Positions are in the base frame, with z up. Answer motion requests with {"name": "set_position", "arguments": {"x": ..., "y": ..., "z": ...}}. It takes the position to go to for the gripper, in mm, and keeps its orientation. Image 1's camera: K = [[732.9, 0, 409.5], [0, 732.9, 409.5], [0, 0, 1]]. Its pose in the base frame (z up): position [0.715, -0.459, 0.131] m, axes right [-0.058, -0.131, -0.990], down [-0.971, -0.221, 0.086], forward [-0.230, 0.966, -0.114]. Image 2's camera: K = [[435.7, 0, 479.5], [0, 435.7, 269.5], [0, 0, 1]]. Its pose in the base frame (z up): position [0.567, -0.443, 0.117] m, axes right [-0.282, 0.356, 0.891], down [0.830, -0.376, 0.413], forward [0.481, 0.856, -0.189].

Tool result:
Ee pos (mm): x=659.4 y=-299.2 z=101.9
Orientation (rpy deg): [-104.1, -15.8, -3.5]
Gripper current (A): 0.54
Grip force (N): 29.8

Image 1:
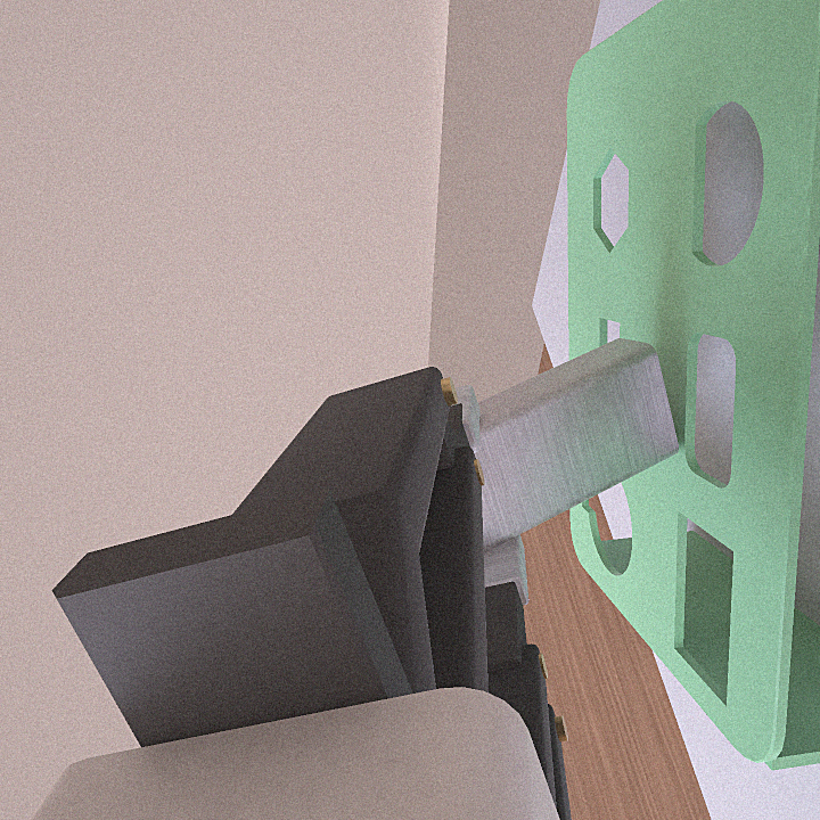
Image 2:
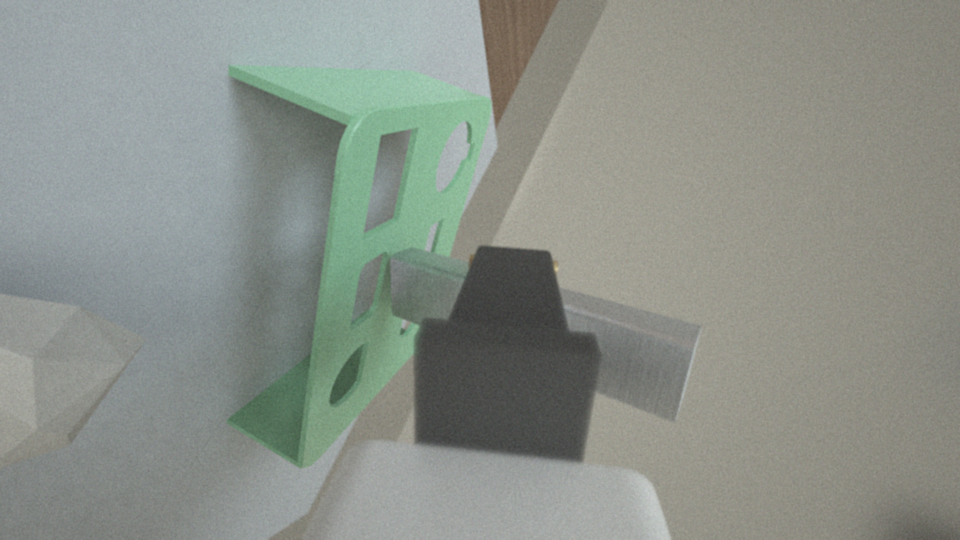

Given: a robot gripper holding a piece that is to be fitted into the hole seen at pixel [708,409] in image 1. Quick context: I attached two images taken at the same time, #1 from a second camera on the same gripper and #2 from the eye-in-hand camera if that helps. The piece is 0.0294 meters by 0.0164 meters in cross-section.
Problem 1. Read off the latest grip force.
29.8 N

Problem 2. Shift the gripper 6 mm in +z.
{"name": "set_position", "arguments": {"x": 659.4, "y": -299.2, "z": 107.9}}
